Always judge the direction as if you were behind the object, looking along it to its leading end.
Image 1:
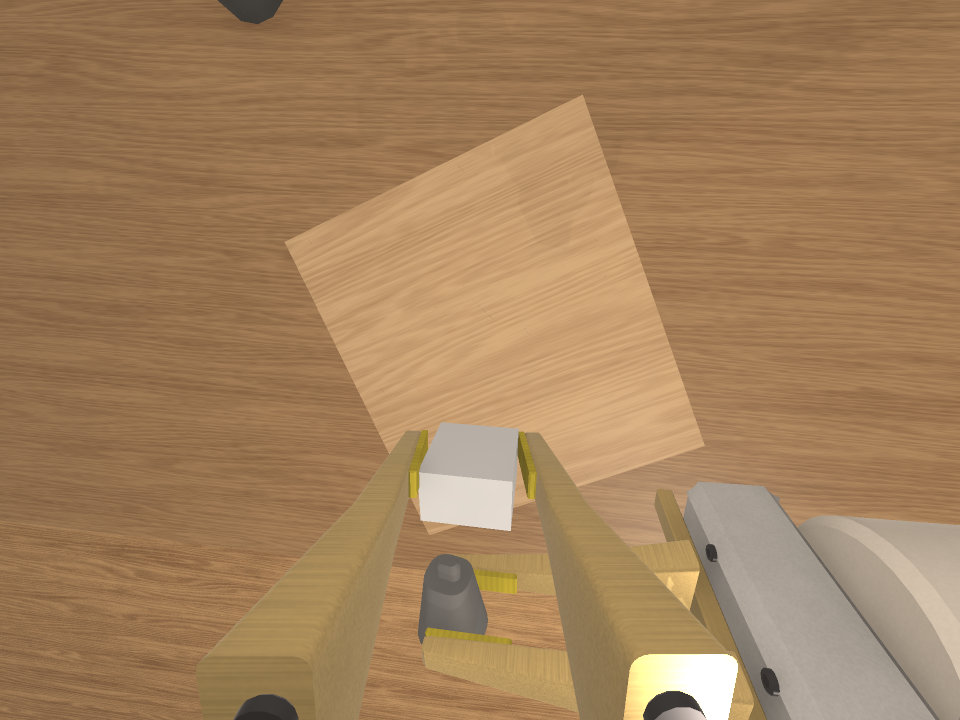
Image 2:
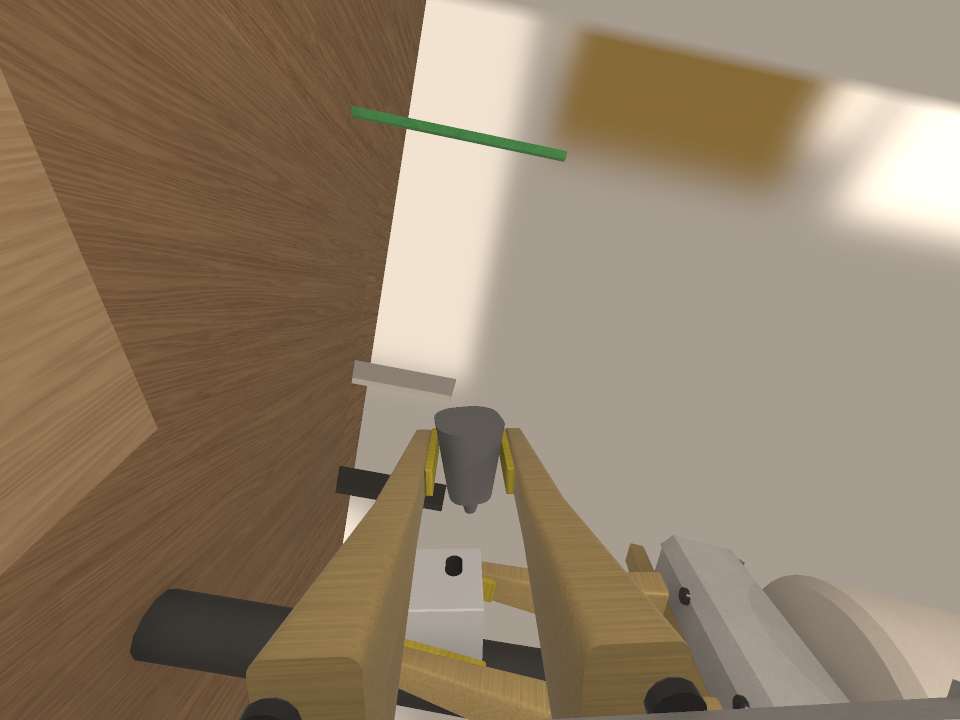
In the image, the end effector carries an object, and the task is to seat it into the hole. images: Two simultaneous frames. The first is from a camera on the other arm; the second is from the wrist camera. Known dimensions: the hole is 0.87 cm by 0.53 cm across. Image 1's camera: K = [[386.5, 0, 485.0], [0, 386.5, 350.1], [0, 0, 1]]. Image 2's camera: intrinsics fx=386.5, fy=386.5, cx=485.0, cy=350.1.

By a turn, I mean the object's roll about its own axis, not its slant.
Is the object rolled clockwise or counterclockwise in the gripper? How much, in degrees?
counterclockwise, 11°
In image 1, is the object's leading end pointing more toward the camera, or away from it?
toward
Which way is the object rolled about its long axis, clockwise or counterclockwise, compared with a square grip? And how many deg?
counterclockwise, 11°
